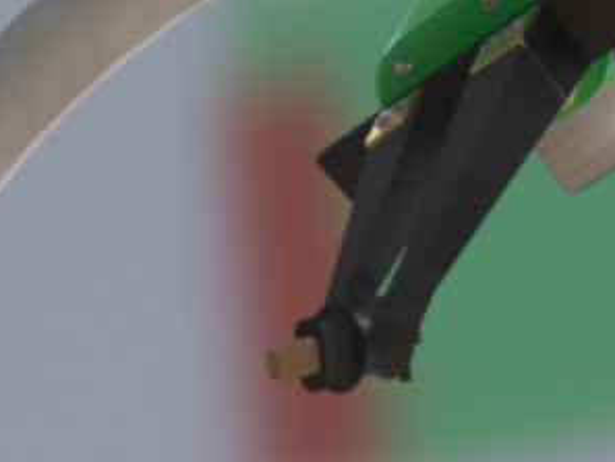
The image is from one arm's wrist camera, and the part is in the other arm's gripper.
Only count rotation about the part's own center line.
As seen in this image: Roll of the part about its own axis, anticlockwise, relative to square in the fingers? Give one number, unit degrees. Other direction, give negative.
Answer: -13
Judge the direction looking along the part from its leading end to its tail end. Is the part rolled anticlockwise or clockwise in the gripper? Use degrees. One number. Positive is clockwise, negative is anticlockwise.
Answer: 13
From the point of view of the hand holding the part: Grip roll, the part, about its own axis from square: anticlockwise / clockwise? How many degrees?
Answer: 13° anticlockwise
